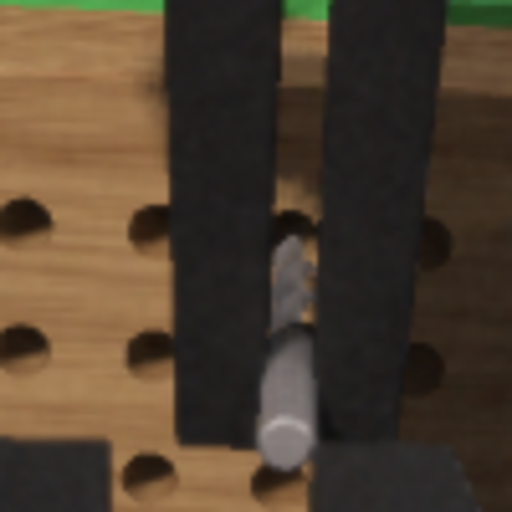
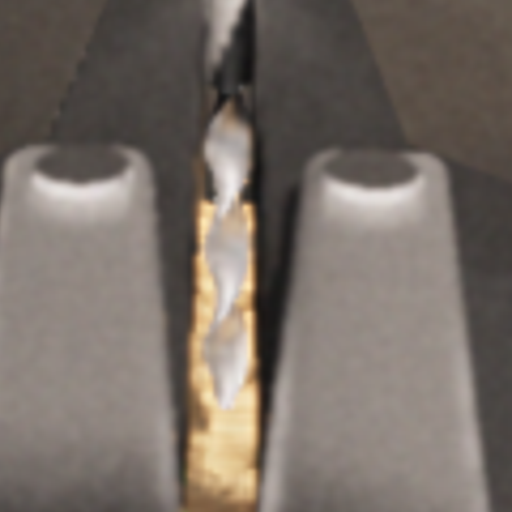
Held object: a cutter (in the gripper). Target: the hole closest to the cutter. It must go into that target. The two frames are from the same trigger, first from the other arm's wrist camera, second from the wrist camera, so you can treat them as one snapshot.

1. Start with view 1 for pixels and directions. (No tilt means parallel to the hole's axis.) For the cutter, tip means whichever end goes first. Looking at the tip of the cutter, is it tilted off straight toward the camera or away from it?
Away
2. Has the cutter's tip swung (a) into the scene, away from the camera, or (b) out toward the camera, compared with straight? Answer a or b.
a
